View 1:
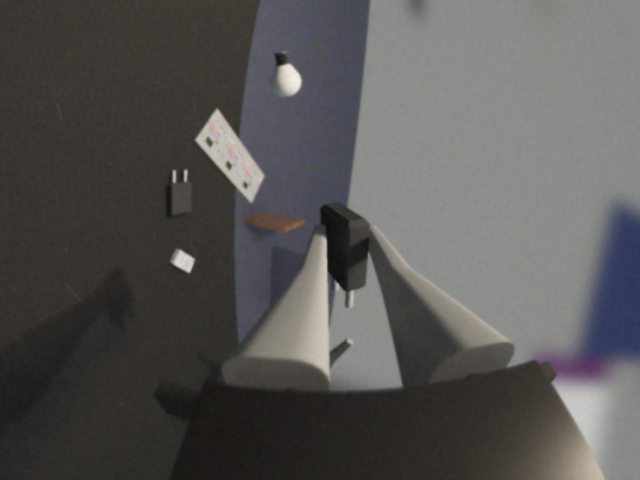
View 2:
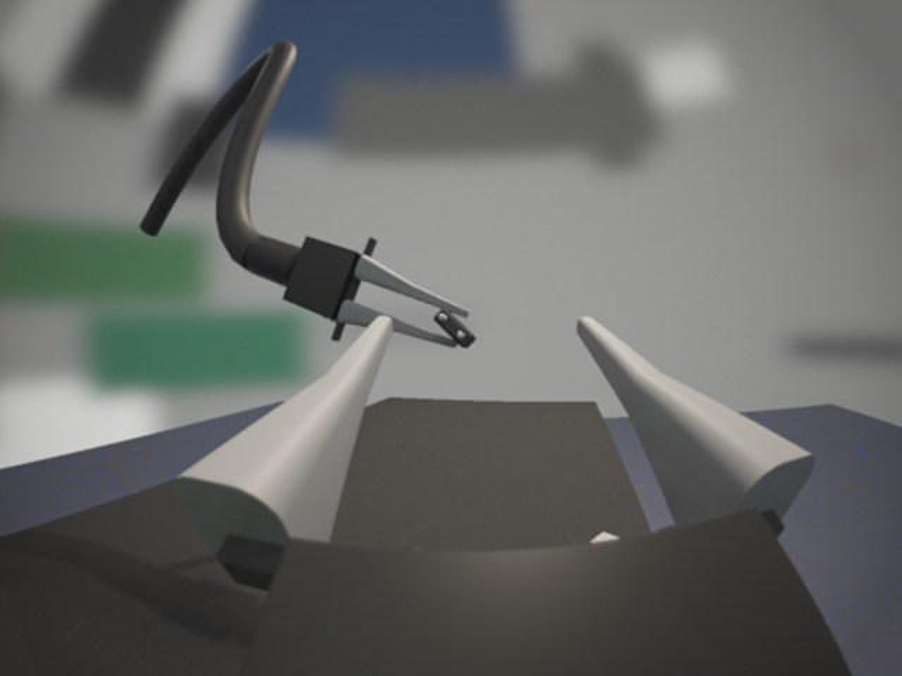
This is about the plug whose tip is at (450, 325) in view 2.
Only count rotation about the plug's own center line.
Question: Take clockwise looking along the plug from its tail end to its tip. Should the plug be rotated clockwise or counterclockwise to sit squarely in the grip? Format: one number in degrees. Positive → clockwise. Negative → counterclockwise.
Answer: 23
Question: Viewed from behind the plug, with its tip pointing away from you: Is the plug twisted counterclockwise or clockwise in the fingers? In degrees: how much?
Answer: counterclockwise, 23°
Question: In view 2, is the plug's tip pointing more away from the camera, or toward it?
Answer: toward
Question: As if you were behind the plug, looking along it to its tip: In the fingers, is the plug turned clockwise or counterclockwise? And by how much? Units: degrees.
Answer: counterclockwise, 23°
